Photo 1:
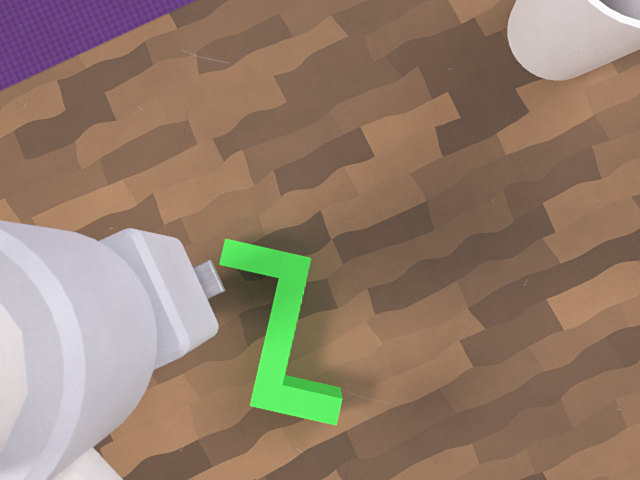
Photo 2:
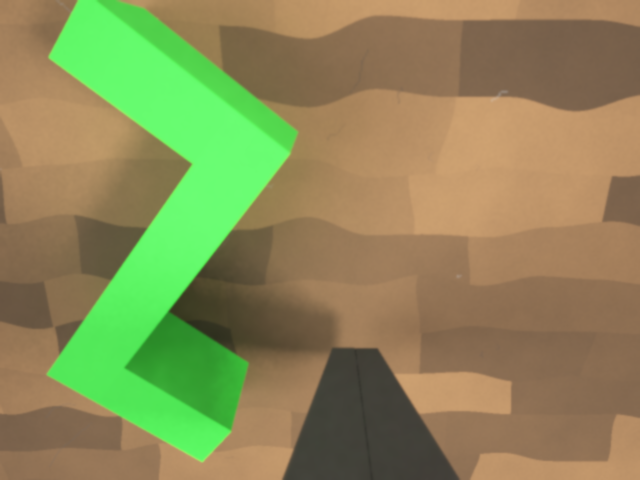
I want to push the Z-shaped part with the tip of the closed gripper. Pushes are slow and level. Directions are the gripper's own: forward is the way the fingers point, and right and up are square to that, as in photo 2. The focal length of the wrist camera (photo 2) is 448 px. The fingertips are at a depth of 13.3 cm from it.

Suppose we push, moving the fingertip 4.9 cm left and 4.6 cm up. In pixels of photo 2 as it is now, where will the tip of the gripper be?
(172, 216)

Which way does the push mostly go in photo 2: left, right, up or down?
left

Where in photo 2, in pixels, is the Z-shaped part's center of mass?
(175, 250)

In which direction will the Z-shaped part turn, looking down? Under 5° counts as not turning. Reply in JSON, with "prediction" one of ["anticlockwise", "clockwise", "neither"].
{"prediction": "anticlockwise"}
